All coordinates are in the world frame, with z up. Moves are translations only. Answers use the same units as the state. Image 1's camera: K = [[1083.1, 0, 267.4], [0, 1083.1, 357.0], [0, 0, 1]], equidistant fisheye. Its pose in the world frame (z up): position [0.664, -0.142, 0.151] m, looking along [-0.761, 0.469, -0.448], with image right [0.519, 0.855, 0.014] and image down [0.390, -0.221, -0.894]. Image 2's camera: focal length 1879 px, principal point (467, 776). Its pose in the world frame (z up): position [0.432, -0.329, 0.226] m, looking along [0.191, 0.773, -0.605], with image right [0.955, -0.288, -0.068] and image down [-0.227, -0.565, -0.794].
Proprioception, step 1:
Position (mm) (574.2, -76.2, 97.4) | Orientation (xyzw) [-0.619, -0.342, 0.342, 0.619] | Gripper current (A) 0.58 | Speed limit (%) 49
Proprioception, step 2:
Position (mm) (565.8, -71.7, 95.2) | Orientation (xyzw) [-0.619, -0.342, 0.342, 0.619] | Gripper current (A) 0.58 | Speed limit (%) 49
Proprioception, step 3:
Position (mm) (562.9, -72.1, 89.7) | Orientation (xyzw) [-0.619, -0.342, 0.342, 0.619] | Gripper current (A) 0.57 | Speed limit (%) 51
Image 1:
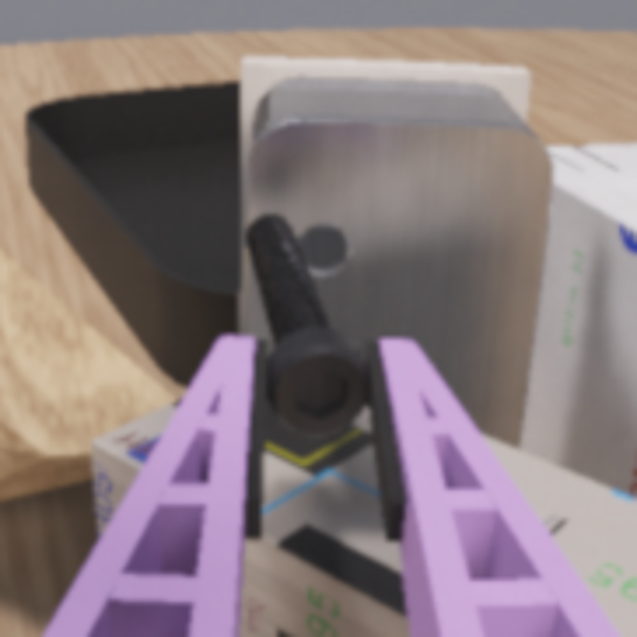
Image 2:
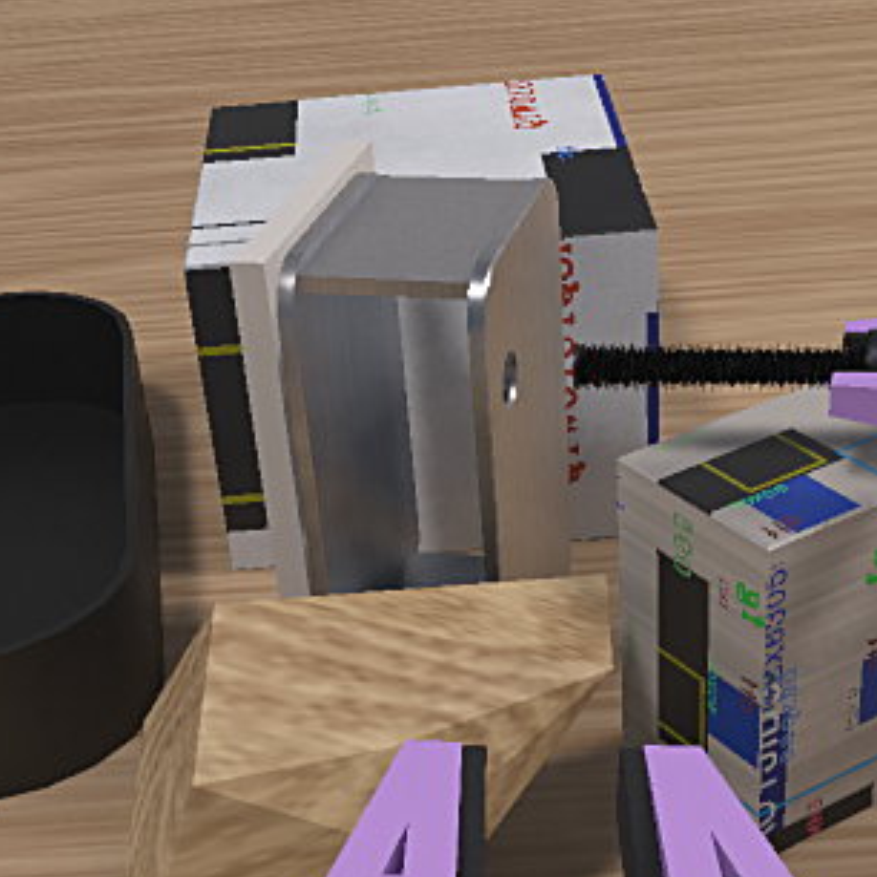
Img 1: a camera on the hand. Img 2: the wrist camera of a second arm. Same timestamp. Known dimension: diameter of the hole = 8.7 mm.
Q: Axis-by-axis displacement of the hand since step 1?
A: (-11.3, 4.1, -7.7)

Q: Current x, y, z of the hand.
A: (562.9, -72.1, 89.7)
